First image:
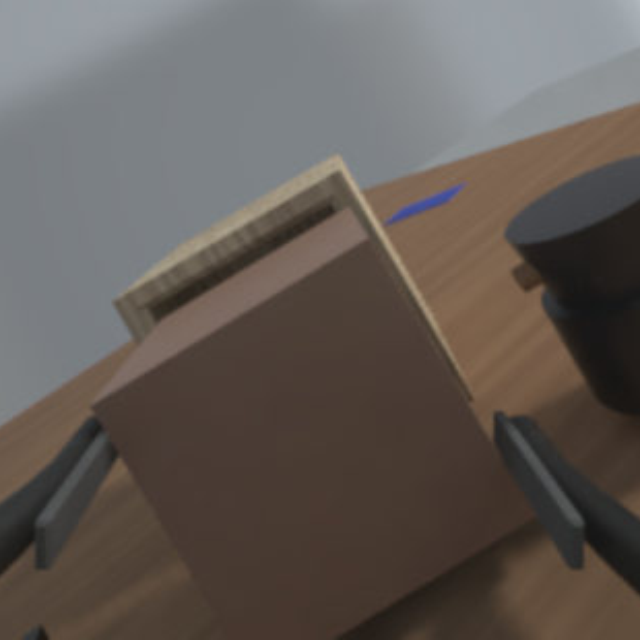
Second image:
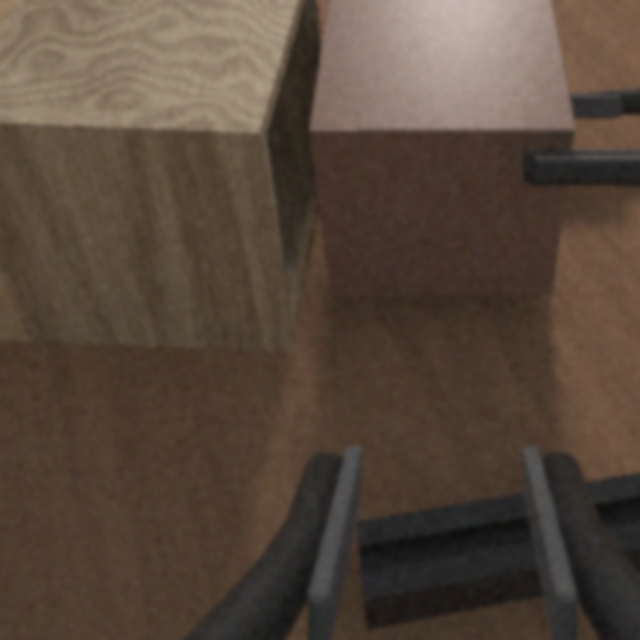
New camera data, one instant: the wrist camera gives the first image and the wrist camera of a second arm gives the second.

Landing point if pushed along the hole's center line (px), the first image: (312, 347)
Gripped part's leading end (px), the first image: (312, 356)
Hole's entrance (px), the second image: (303, 143)
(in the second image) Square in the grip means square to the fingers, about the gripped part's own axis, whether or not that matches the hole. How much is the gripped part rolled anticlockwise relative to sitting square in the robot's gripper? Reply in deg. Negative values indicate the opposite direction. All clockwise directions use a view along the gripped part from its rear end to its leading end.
31
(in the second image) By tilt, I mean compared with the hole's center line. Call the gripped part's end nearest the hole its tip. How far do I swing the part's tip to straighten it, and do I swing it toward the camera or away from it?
2°, away from the camera
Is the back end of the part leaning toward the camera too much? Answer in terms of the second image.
No
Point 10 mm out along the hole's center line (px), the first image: (289, 364)
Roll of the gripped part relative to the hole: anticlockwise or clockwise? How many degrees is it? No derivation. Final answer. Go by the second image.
1° anticlockwise
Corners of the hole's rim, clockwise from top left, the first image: (145, 311), (331, 204), (440, 390), (254, 494)
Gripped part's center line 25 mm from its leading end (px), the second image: (428, 135)
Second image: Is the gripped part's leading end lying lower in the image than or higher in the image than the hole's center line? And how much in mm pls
2.0 mm higher
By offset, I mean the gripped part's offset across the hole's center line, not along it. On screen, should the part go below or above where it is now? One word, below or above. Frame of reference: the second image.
below
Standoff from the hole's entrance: 6.1 mm
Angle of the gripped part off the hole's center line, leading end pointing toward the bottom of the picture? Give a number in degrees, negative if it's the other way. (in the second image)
3
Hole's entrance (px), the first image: (292, 350)
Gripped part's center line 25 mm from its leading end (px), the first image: (312, 392)
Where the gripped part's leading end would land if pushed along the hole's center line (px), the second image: (307, 135)
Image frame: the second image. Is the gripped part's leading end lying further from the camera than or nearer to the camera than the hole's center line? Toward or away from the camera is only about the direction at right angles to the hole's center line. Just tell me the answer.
Further
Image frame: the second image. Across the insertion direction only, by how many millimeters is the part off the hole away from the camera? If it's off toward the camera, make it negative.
+5.2 mm
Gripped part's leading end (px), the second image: (330, 136)
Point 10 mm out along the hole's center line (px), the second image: (343, 144)
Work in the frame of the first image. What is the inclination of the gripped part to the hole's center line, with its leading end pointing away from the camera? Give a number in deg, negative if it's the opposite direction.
2
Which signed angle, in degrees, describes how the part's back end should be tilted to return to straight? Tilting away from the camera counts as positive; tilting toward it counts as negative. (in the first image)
+2°
